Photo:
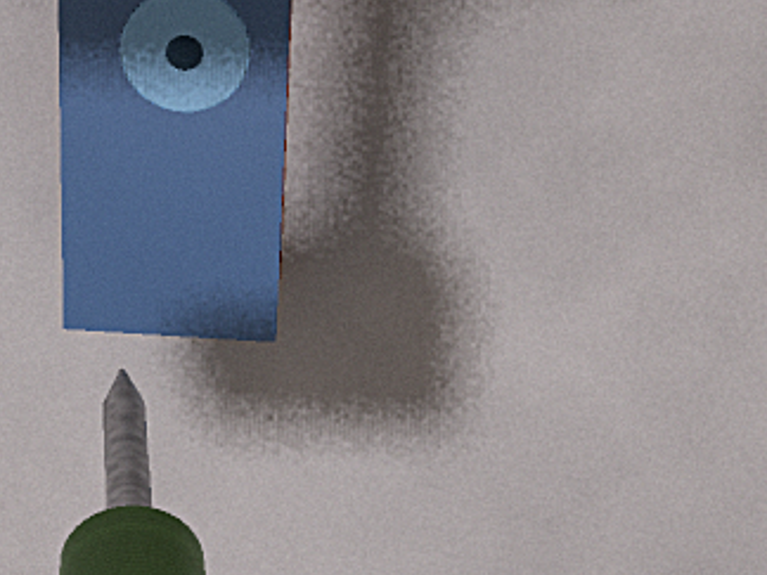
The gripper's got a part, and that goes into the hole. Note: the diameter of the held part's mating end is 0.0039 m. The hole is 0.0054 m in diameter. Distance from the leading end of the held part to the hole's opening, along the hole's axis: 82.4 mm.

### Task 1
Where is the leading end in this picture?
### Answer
x=122, y=371

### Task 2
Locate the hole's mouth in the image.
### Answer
x=184, y=52

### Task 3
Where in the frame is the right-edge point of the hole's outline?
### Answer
x=202, y=56

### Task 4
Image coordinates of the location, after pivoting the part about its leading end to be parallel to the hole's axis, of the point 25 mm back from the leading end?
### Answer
x=88, y=537

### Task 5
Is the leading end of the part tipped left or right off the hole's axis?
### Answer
Left

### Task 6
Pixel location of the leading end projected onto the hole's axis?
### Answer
x=122, y=353

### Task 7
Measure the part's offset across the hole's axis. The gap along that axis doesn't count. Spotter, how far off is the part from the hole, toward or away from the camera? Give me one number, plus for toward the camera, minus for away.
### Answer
-2.0 mm

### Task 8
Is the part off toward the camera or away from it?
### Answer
away

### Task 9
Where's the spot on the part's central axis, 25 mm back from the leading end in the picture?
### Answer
x=131, y=547

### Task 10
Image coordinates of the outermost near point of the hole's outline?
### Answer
x=187, y=35

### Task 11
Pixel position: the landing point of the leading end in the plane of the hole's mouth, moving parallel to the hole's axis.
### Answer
x=183, y=65

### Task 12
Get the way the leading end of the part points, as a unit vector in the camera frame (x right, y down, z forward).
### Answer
[0.00, -0.39, 0.92]

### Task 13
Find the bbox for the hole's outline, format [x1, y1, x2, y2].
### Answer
[165, 35, 203, 70]
